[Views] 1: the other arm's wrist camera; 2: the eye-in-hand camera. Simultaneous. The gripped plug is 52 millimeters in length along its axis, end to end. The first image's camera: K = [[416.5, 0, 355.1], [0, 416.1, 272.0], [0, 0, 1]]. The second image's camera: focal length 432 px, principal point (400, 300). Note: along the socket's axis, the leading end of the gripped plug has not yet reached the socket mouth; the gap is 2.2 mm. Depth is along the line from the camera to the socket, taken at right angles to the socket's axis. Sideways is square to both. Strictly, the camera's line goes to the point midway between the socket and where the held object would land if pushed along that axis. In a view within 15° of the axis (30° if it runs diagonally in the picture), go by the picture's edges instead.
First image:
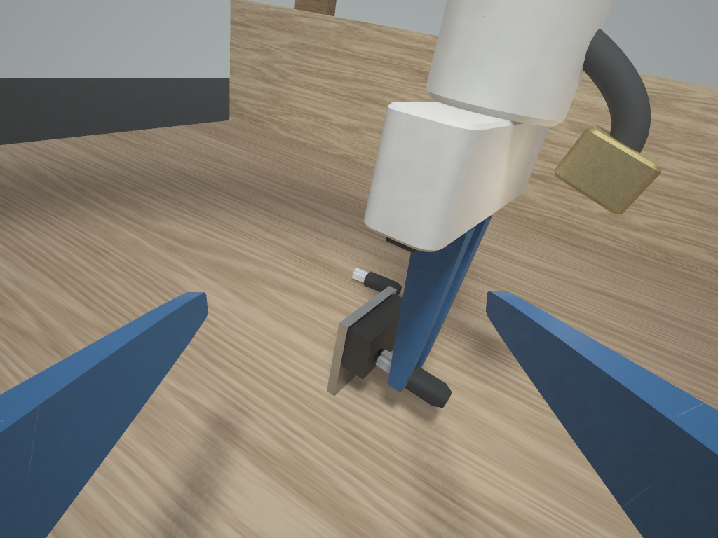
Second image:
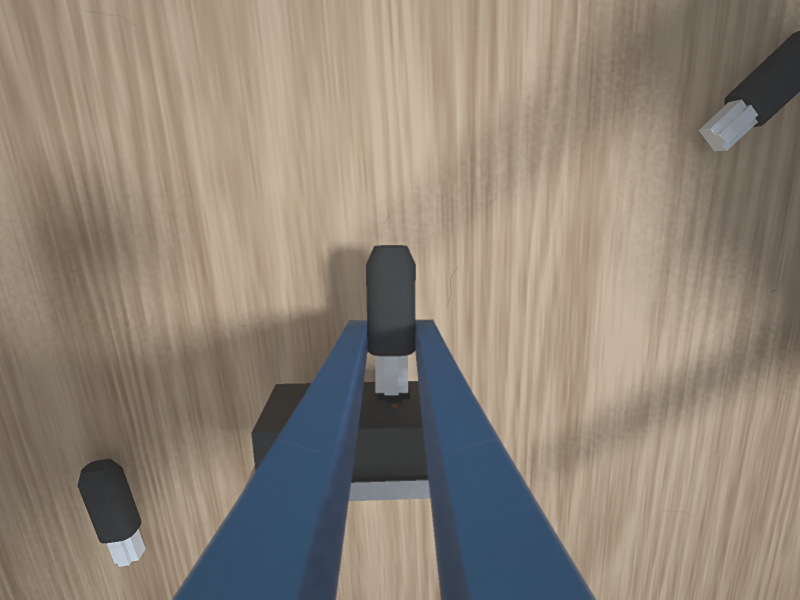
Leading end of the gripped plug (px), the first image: (380, 357)
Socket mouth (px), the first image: (377, 355)
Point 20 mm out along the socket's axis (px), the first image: (402, 370)
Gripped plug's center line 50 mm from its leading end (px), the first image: (444, 397)
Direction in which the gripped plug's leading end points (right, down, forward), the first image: [-0.80, -0.45, 0.39]
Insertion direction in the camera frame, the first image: [-0.81, -0.40, 0.42]
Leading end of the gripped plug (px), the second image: (391, 389)
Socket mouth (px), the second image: (393, 394)
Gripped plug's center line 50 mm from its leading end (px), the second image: (390, 253)
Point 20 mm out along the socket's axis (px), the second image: (393, 344)
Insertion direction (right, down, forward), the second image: [0.00, 0.96, 0.27]
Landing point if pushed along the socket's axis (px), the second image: (391, 394)
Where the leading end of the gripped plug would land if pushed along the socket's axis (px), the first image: (378, 355)
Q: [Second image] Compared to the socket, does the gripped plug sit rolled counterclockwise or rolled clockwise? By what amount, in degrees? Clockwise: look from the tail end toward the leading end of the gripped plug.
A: Clockwise, 2.1°
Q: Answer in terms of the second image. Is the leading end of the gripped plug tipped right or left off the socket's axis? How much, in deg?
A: Right, 0.1°
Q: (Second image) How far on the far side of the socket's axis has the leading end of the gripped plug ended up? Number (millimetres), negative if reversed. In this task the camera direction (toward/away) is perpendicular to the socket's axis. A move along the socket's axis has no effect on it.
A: 0.2
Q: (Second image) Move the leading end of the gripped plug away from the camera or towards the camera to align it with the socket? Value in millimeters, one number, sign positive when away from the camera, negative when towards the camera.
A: -0.2
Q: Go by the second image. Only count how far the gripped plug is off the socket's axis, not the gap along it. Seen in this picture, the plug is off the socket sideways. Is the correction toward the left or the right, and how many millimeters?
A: Toward the right, 0.7 mm
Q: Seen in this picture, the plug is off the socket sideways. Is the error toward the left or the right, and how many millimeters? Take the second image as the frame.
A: Toward the left, 0.7 mm
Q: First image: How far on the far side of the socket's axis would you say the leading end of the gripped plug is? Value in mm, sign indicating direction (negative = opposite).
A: 0.7
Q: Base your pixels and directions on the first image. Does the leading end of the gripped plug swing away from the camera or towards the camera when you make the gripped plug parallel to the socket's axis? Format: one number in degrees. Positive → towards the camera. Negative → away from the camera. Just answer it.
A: -2.4
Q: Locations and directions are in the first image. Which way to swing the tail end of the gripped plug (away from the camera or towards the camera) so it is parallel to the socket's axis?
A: Towards
